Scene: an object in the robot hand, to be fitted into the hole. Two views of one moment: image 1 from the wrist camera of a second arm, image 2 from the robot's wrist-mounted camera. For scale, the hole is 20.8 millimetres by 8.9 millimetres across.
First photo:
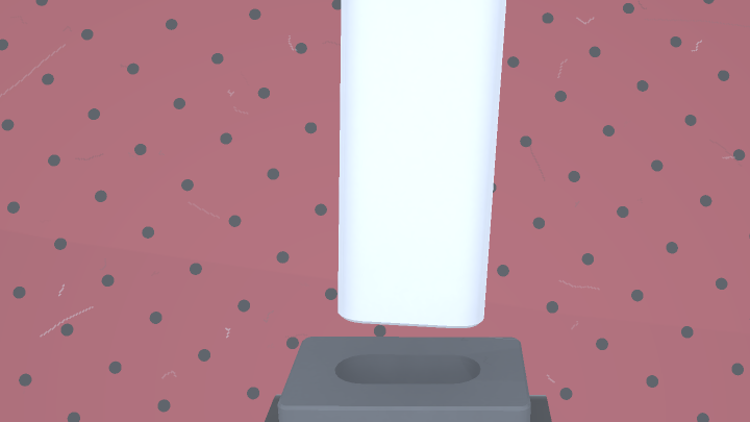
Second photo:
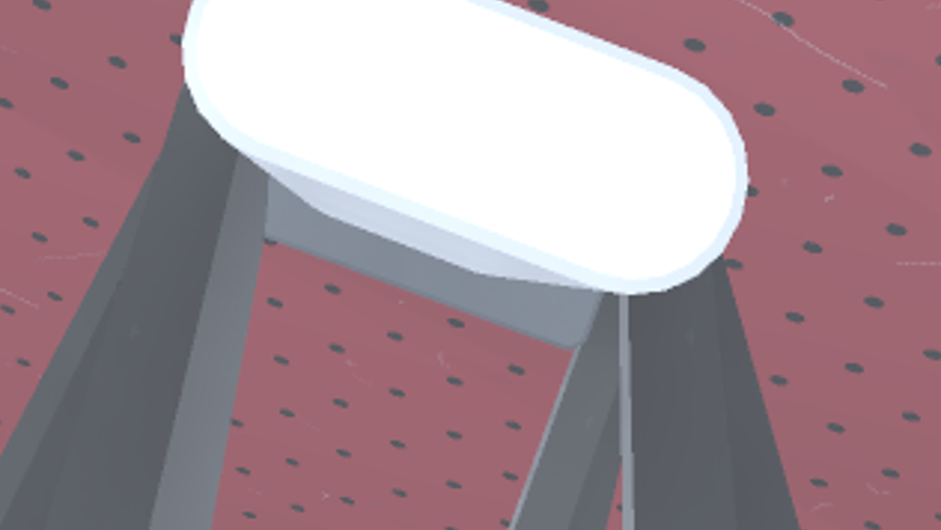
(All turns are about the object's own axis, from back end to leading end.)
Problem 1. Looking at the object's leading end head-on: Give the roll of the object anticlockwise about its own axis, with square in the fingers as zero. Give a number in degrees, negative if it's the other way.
20.1
